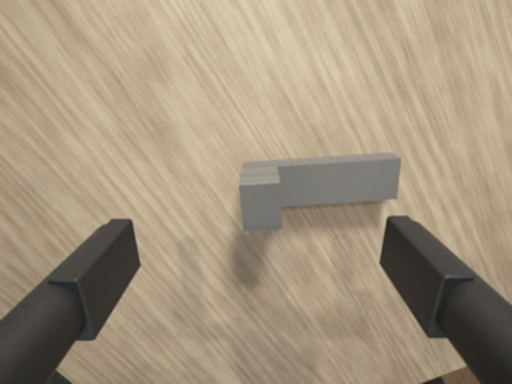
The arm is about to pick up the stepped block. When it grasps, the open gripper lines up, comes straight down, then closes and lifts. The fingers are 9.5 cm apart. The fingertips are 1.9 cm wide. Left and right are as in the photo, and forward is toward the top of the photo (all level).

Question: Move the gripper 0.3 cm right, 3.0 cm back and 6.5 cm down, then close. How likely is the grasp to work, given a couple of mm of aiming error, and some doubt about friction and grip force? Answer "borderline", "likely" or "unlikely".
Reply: borderline
